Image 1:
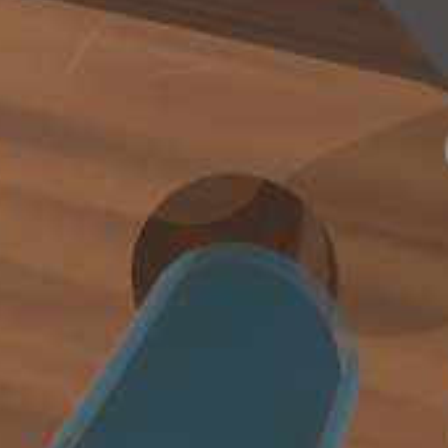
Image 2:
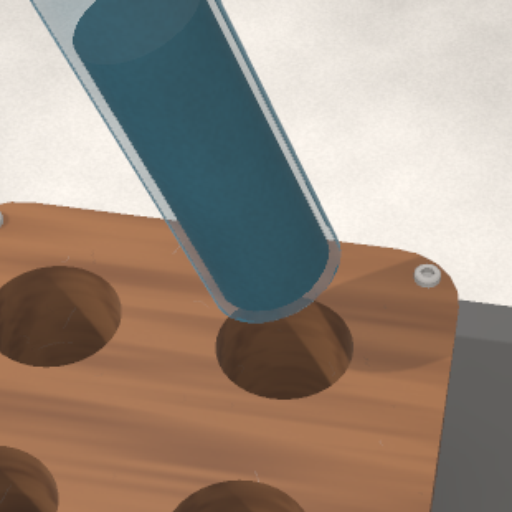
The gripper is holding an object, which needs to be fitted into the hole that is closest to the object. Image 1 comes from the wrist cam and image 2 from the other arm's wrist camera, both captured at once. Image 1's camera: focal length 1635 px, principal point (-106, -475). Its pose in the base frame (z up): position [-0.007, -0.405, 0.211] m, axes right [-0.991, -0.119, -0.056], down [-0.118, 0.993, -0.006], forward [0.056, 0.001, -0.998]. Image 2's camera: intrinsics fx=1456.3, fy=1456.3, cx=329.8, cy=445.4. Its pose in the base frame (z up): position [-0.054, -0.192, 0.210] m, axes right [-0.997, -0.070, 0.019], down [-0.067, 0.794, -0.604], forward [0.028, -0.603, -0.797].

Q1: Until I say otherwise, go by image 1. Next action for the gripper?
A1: Swing the object's back end 19 degrees right and 8 degrees farther from the camera, pivoting on its tip. Move the object 1 mm right and 1 mm farther from the camera. Then slide it straight in.
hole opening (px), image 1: (234, 276)
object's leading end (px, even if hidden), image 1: (251, 347)
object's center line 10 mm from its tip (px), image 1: (226, 398)
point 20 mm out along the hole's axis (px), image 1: (269, 380)
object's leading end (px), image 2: (278, 273)
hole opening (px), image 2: (284, 346)
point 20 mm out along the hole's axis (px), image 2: (283, 250)
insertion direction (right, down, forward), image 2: [-0.02, 0.60, 0.80]
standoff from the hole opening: 15 mm
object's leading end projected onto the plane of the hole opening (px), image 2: (279, 344)
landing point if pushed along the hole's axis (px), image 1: (226, 272)
